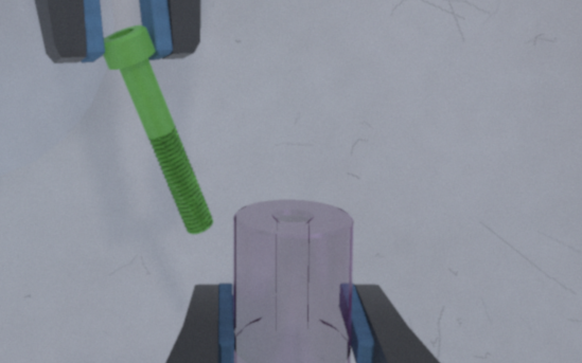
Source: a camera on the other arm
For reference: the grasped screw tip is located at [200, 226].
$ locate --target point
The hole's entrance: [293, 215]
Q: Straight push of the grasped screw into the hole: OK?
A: Not yet. Tilt the grasped screw's tail end 19 deg right and 13 deg farther from the camera, pivoting on its tip. Shift the grasped screw 13 mm right and 8 mm farther from the camera. Then push it straight in.
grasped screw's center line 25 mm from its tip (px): [131, 59]
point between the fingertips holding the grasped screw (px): [126, 58]
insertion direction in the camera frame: [0.00, 0.99, 0.10]
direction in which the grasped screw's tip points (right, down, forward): [0.33, 0.90, 0.29]
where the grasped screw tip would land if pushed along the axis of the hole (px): [200, 232]
